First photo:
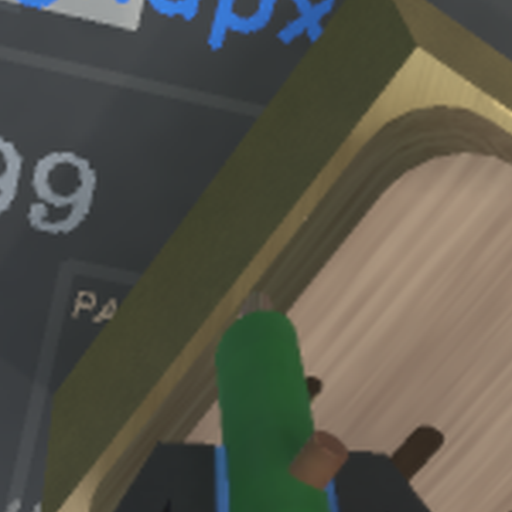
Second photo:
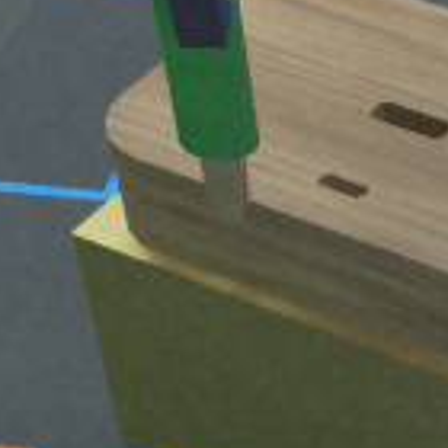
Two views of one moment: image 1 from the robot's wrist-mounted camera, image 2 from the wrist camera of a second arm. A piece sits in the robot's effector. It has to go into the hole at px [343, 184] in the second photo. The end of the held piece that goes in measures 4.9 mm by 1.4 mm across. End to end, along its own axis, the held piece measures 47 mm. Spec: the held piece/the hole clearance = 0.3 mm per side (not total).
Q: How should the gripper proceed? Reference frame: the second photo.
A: Twist the piece 5° clockwise, as seen from its back end. Move the piece 11.8 mm right and 4.1 mm to the far side. Then slide it straight in.
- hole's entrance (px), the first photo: (300, 400)
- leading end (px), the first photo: (249, 301)
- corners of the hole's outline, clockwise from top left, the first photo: (309, 374), (326, 384), (292, 425), (275, 415)
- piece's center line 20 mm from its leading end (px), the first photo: (264, 410)
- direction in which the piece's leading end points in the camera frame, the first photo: [-0.02, -0.50, 0.86]
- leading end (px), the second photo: (232, 217)
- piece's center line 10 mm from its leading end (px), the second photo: (218, 137)
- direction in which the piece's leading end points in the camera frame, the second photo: [-0.01, 0.68, 0.73]
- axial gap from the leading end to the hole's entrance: 0.6 mm
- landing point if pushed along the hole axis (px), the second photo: (233, 221)
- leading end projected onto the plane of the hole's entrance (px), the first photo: (249, 298)
